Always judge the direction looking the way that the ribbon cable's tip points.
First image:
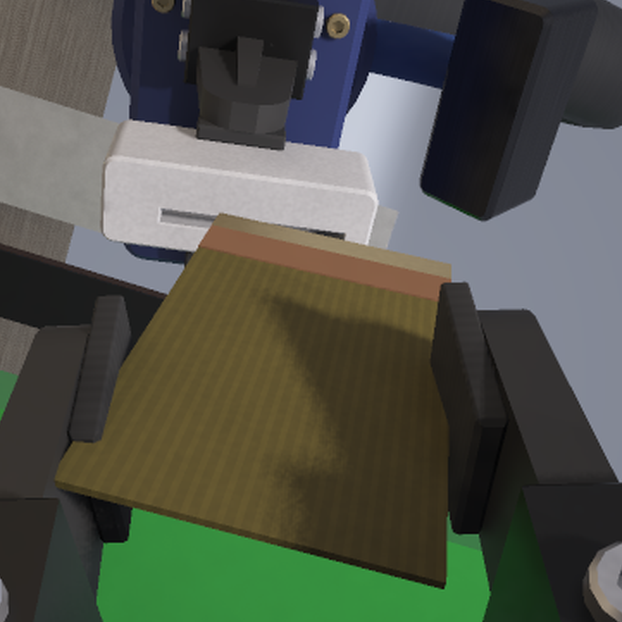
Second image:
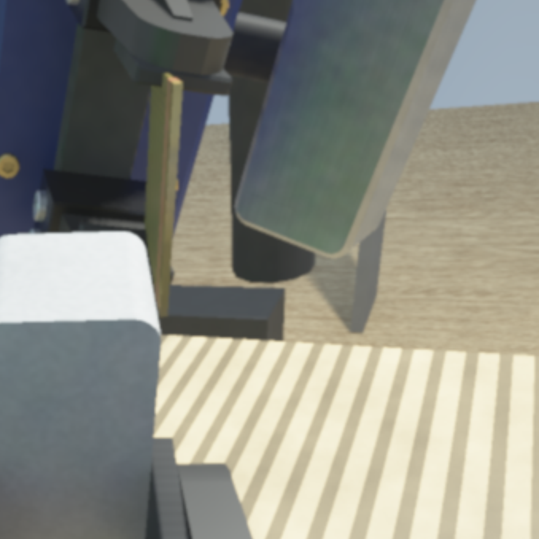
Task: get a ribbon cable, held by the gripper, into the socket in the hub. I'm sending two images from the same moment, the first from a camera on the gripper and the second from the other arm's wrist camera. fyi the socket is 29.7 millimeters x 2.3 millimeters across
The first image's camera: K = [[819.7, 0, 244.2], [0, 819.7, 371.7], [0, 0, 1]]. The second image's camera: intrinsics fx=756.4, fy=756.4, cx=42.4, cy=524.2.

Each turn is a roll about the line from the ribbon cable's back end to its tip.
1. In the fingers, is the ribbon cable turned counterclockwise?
No
